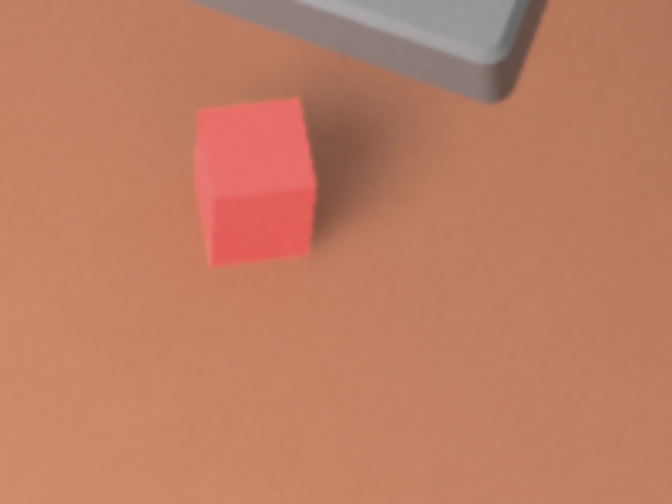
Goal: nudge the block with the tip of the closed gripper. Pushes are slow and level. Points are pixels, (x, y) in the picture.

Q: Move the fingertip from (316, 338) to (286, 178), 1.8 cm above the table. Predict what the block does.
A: It slides, and turns counterclockwise by about 25° (seen from above).
